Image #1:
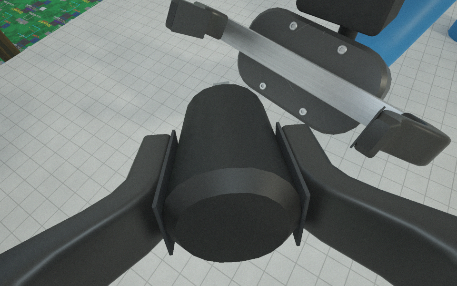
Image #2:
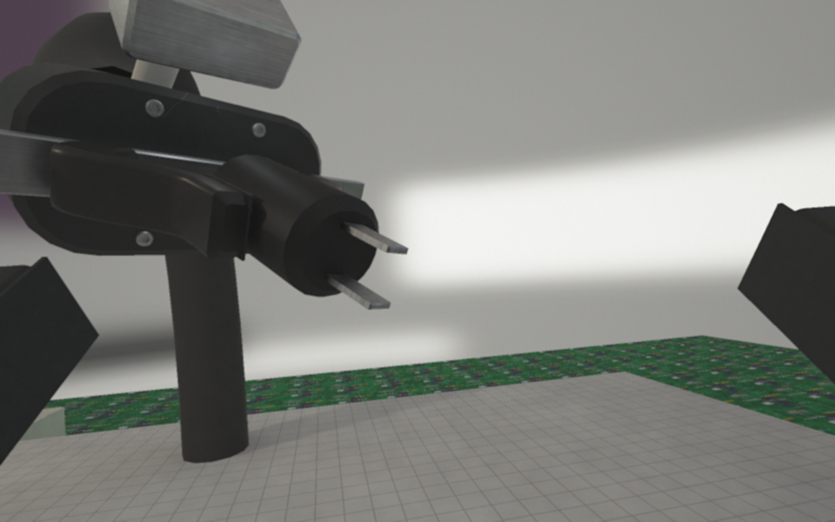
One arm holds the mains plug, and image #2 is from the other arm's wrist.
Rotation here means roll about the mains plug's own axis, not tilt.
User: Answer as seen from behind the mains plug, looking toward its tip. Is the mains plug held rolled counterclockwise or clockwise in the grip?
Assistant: counterclockwise
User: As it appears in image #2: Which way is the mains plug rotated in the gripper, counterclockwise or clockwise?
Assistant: clockwise
